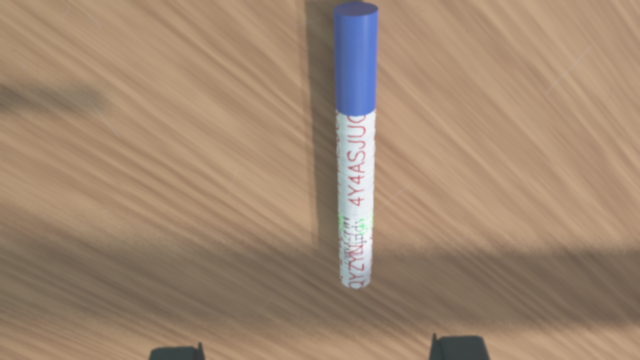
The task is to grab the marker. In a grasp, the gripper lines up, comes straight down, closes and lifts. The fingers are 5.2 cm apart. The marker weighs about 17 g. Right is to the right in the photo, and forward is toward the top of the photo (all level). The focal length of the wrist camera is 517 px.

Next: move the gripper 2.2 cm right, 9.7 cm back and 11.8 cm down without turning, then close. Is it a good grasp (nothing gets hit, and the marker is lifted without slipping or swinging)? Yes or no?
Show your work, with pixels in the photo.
Open fingertips: (304, 272) and (402, 269)
Their height above the table: 0.5 cm
Way in: clear.
The fingers overlap it by 1.2 cm from their tips.
Width at the pads: 1.5 cm
Once gripped, the pads press on it head-on.
Weight: about 17 g
Center of mass: (355, 166), 6.8 cm horizontally from the middle of where it's gripped
The pads can hold that.
Answer: Yes
